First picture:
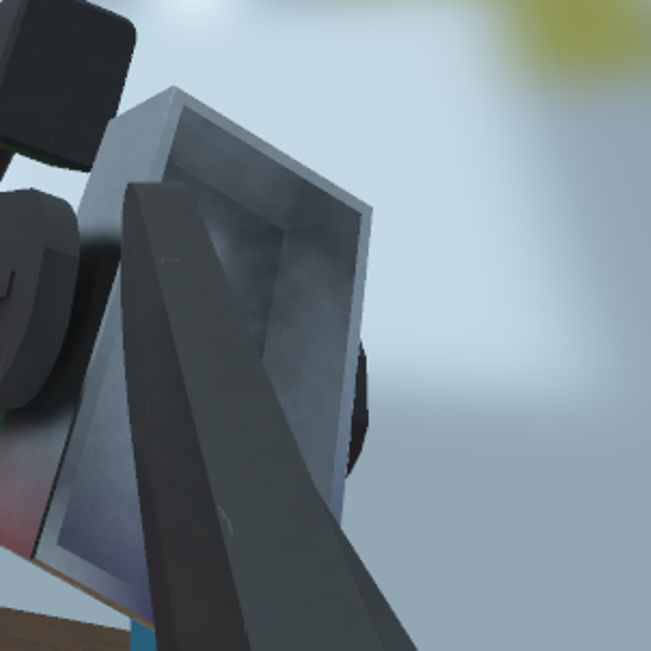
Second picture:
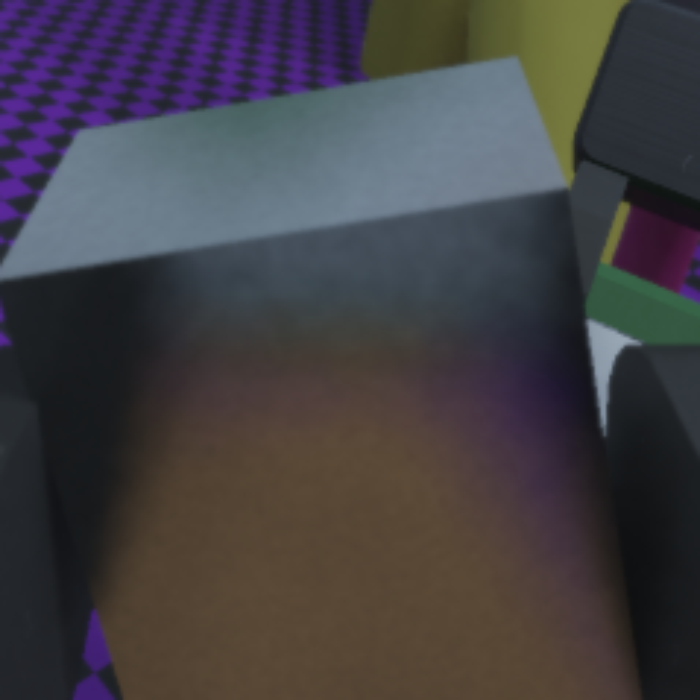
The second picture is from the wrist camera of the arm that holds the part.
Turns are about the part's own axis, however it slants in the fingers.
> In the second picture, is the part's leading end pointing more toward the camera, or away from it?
Away
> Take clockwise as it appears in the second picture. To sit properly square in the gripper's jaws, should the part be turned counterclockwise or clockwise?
Clockwise
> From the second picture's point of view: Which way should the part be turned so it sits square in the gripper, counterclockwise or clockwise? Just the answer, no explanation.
Clockwise
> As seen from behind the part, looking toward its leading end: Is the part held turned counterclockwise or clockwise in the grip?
Counterclockwise
